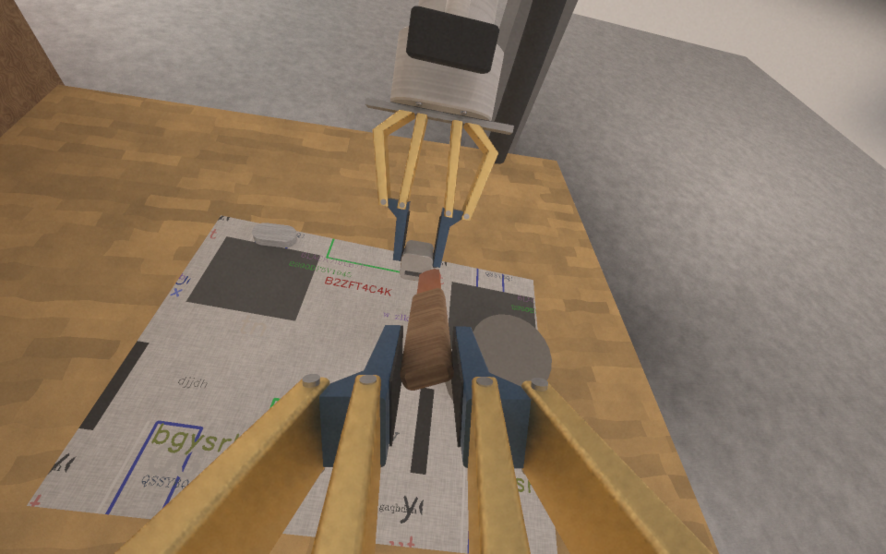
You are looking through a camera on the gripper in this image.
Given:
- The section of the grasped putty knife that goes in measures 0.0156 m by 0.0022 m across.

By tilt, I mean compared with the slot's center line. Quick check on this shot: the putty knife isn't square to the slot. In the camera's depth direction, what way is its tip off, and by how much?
Away from the camera, 5.6°

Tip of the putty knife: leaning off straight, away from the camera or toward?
Away

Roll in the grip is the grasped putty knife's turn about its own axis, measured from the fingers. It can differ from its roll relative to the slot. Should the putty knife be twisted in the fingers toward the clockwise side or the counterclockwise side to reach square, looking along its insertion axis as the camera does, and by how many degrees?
the clockwise side, 17.9 degrees

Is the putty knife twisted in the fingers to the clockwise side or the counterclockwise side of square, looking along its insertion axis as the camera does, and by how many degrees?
the counterclockwise side, 17.9 degrees

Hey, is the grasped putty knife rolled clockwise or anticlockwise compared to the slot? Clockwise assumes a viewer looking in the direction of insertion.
anticlockwise

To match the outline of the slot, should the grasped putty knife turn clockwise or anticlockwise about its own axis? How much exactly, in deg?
clockwise, 25.7 deg

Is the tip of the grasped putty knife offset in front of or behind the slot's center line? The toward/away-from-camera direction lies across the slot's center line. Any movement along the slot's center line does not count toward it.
in front

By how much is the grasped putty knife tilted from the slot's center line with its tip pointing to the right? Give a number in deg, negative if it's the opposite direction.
-0.4

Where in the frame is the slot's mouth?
[414, 274]

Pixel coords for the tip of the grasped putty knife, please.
[429, 270]

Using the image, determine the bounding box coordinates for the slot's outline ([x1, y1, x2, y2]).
[404, 270, 425, 277]

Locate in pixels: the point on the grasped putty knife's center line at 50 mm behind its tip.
[429, 289]

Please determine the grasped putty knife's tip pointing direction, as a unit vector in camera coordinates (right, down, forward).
[-0.03, -0.26, 0.97]

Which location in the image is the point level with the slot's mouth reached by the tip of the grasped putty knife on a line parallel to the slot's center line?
[430, 263]
